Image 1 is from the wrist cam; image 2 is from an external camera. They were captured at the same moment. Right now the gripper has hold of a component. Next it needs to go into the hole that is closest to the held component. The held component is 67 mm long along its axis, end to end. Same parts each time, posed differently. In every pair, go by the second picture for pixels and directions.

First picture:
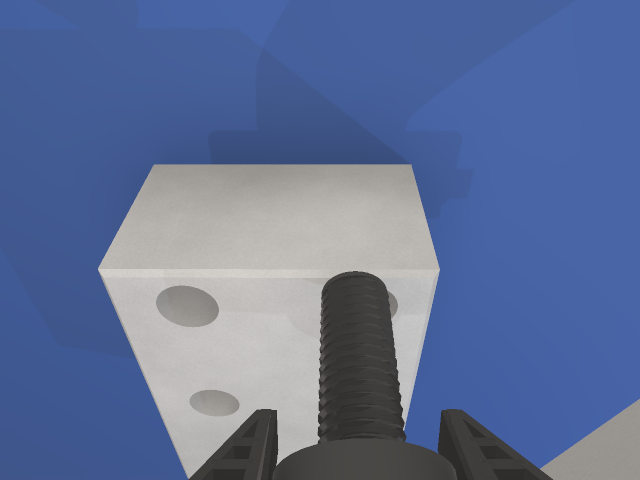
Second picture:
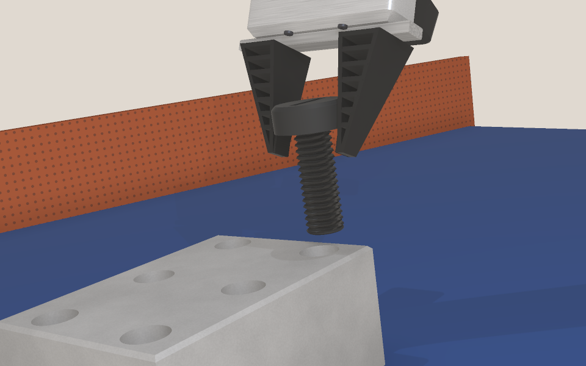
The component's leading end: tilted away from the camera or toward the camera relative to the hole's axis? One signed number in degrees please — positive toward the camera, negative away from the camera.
-0.3
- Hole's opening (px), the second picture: [319, 250]
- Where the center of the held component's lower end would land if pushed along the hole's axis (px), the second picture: [327, 242]

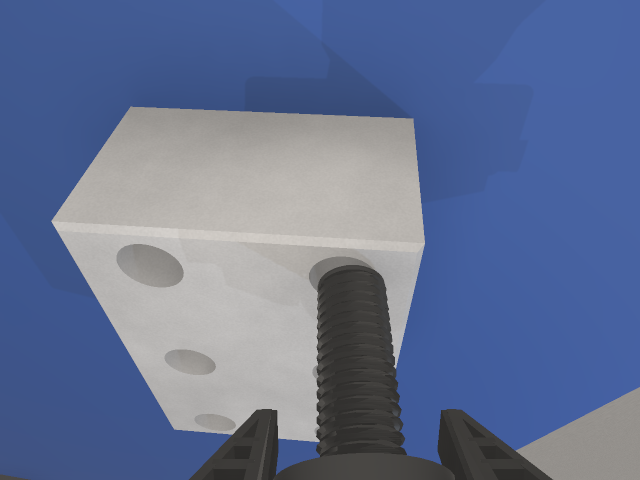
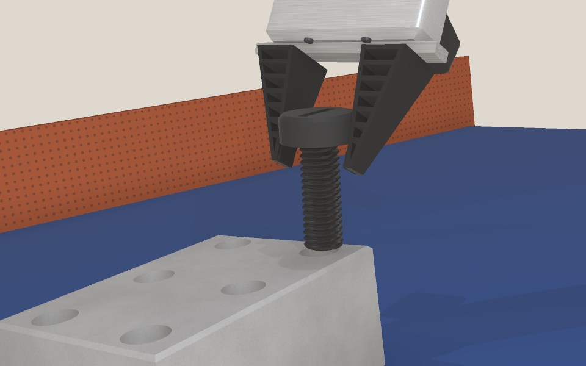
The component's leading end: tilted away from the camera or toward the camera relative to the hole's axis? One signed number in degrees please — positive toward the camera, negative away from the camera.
-2.9
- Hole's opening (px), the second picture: [319, 250]
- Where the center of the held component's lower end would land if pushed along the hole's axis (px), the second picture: [324, 250]

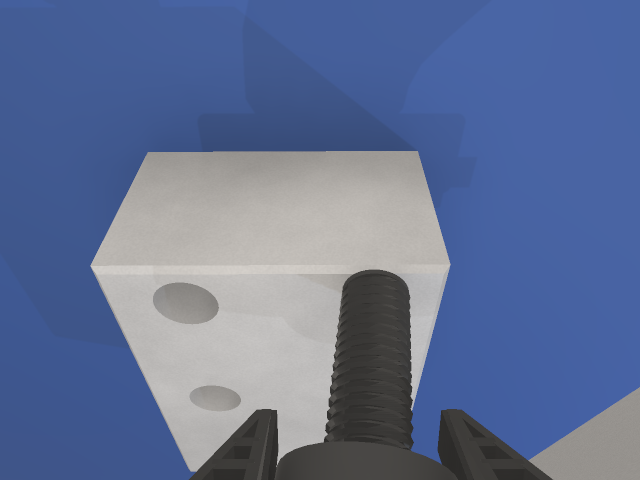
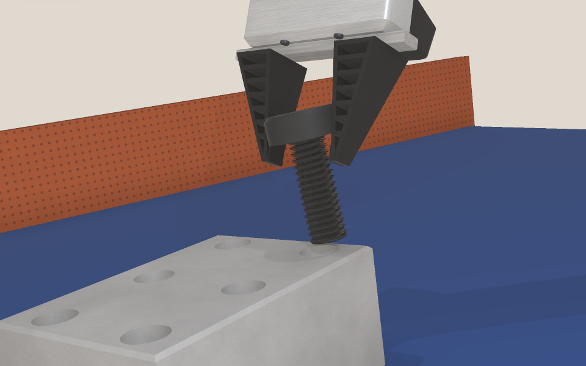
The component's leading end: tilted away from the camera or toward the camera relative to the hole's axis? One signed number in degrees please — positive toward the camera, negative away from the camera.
4.0
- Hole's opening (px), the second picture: [319, 250]
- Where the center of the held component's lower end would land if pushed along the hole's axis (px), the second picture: [329, 245]

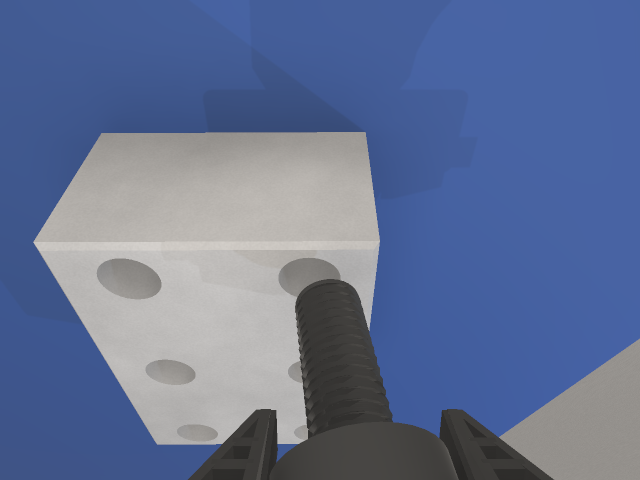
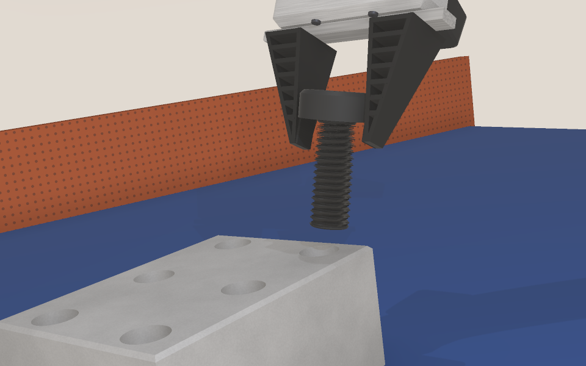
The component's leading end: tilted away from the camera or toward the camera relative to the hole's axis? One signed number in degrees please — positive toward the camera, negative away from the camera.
3.3
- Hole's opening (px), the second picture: [319, 250]
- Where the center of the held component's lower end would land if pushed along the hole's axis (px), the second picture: [331, 249]
